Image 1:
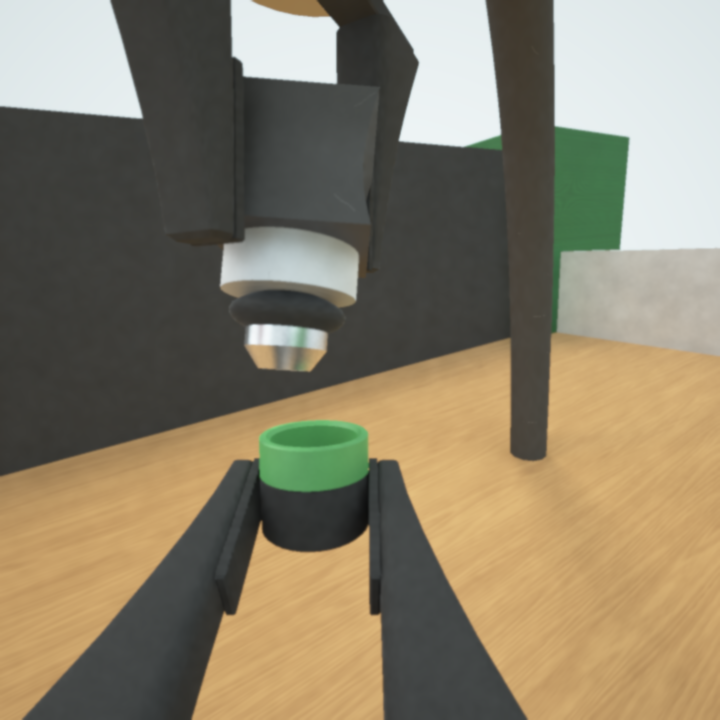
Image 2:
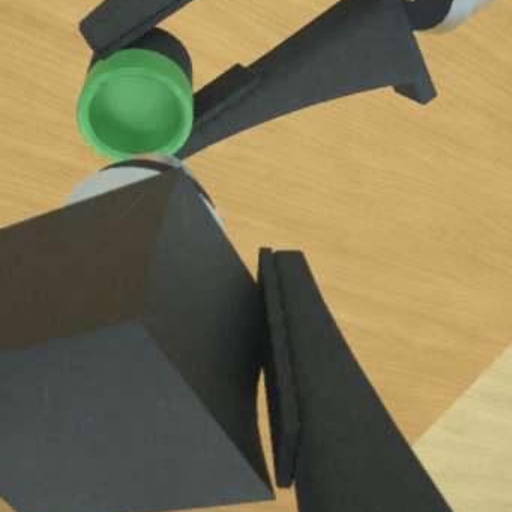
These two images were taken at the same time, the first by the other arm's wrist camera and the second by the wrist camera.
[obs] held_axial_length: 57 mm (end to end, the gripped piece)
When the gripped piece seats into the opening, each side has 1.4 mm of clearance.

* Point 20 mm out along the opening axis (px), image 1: (312,354)
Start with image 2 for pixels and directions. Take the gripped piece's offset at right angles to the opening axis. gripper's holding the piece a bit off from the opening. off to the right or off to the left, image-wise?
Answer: to the right
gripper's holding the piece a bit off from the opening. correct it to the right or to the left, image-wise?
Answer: to the left
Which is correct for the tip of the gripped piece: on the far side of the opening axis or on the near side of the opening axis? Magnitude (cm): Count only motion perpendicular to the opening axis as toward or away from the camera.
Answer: Far side, 0.25 cm
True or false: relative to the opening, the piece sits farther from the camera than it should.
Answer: True
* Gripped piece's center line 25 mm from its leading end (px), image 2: (133,263)
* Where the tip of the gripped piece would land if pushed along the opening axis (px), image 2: (164,131)
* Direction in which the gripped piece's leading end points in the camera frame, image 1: [-0.06, 1.00, -0.06]
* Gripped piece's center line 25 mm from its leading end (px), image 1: (292,267)
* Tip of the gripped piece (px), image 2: (161,175)
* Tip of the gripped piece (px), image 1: (284,369)
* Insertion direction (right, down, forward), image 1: [0.01, 1.00, 0.08]
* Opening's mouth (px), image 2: (134,119)
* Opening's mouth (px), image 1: (314,432)
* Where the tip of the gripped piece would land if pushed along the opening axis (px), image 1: (286,438)
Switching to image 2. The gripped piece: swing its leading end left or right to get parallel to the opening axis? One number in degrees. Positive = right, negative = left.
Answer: -9
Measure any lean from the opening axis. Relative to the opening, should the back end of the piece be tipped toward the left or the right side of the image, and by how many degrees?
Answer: Toward the right side, 9 degrees
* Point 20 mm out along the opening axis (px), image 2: (126,172)
